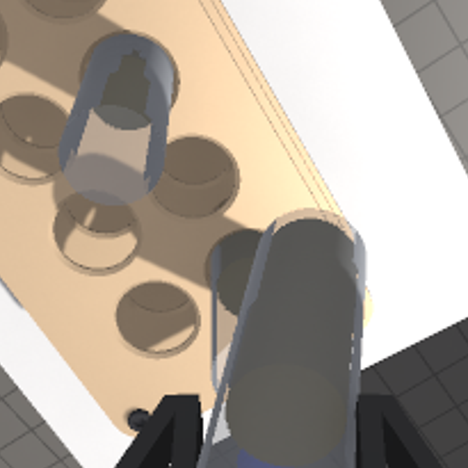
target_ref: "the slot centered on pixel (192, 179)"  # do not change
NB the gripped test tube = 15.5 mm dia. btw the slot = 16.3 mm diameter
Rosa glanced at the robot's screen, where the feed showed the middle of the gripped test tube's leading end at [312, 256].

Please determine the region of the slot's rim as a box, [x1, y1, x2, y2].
[149, 138, 235, 219]
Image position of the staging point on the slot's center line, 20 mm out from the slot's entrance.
[191, 220]
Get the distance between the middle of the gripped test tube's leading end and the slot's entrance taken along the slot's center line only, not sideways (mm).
55.3
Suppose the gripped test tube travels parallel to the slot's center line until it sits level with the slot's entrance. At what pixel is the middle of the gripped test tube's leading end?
[287, 132]
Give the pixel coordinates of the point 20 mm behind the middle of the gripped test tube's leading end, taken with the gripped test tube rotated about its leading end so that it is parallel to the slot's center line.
[325, 323]
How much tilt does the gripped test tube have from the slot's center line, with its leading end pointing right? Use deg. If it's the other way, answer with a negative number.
9
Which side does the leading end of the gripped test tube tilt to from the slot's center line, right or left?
right
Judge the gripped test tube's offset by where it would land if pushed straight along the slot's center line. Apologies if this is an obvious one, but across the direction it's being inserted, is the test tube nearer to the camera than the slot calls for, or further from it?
nearer
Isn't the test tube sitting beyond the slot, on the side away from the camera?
No
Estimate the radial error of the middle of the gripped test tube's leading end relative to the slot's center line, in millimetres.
19.9
